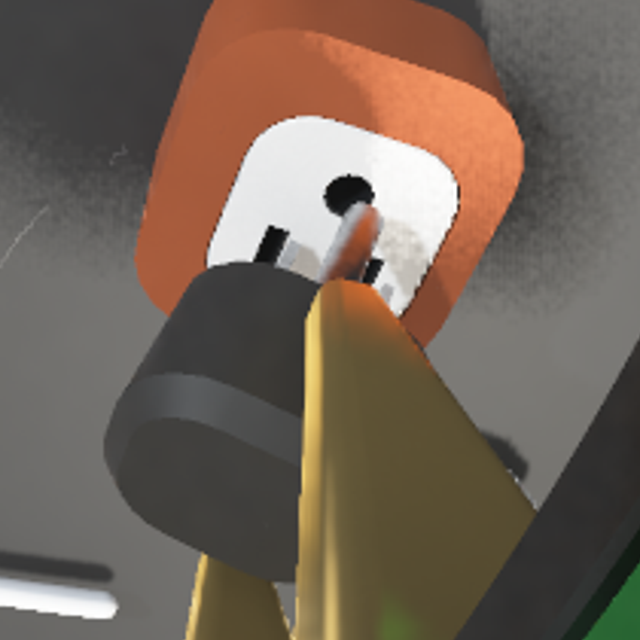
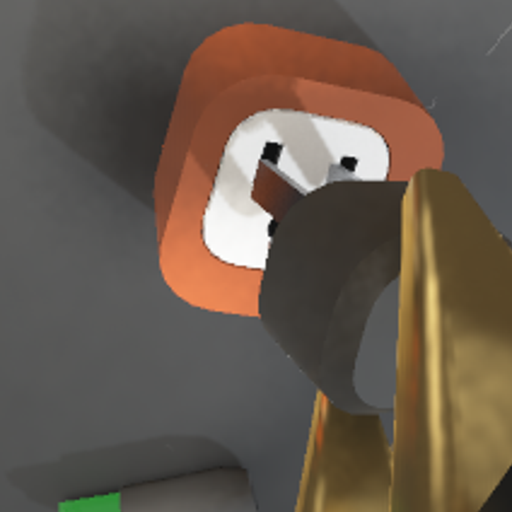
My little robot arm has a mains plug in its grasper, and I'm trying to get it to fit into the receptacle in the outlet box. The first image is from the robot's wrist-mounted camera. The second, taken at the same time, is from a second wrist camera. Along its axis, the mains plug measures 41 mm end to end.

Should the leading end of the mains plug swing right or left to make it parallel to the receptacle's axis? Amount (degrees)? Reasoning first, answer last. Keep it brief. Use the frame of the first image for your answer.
Leading end at (349, 250)
30 mm back along its center line: (268, 428)
If it were straight, that would be at (358, 418)
The difference has a component of 90.5 px left
At about 9.97 px/mm, that's 90.5 / 9.97 = 9.1 mm
Its tail end leans asin(9.1 / 30) = 18° that way, so its leading end points right
Answer: Left, 18 degrees
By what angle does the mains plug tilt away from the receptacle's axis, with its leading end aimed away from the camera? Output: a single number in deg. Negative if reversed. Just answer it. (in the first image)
-4
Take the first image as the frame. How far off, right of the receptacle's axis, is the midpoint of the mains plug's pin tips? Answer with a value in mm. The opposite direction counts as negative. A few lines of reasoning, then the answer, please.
Leading end at (349, 250), receptacle at (331, 234)
Gap along the axis ≈ 3.3 mm
Pushed straight in, it lands at (348, 235)
Its miss has a component of 16.8 px right
Scale that way ≈ 8.08 px/mm
Offset = 16.8 / 8.08 = 2.1 mm
Answer: +2.1
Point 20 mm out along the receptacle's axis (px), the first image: (335, 335)
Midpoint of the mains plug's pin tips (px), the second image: (287, 209)
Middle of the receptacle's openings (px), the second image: (296, 198)
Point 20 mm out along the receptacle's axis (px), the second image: (322, 270)
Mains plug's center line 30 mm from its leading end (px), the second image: (391, 296)
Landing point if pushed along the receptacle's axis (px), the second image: (283, 199)
